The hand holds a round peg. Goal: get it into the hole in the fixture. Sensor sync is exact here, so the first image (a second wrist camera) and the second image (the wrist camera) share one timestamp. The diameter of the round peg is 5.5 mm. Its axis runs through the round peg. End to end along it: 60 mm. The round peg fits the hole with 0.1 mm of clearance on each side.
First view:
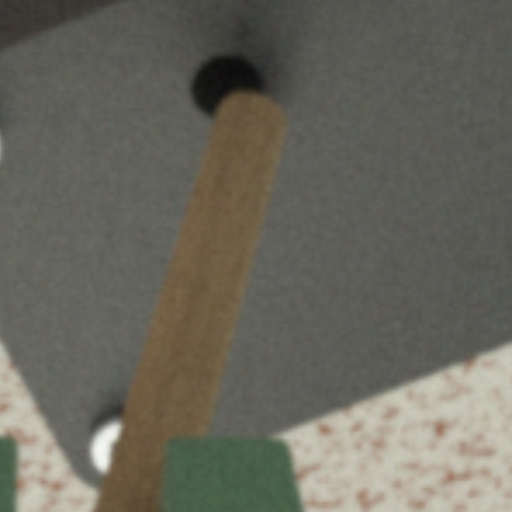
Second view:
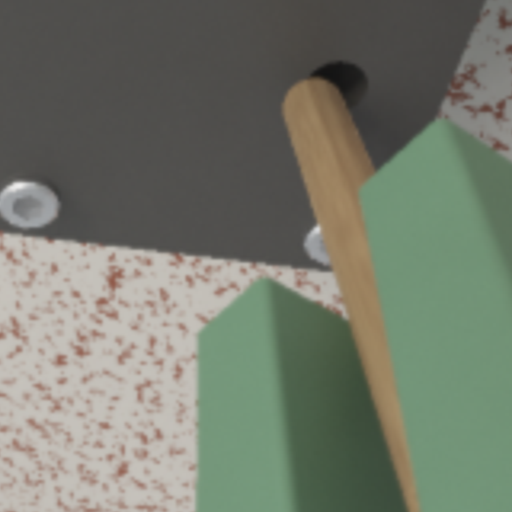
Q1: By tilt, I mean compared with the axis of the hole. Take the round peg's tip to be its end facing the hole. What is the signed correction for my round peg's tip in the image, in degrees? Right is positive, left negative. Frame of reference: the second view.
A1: 4.4°

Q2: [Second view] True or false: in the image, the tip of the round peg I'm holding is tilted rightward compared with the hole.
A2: False

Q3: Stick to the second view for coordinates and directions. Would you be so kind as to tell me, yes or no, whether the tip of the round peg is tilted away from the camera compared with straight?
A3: Yes
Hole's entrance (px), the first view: [227, 87]
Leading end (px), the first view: [253, 116]
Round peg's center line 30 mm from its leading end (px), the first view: [157, 449]
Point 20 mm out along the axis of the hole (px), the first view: [243, 252]
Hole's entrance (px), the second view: [336, 87]
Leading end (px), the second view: [312, 106]
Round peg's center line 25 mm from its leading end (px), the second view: [356, 220]
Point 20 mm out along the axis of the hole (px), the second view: [364, 238]
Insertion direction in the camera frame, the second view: [-0.03, -0.73, 0.68]
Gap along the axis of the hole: 2 mm
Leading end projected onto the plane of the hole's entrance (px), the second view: [310, 94]
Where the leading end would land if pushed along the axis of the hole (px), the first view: [251, 104]

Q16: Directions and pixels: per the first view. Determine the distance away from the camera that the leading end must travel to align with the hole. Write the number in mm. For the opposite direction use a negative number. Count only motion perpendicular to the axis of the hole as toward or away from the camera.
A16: -2

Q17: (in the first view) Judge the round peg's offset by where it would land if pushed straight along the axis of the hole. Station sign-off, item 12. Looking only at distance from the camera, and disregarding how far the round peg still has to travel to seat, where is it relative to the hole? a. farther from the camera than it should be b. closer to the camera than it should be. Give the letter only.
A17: a

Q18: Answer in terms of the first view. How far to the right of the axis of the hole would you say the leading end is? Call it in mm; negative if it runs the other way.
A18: 2
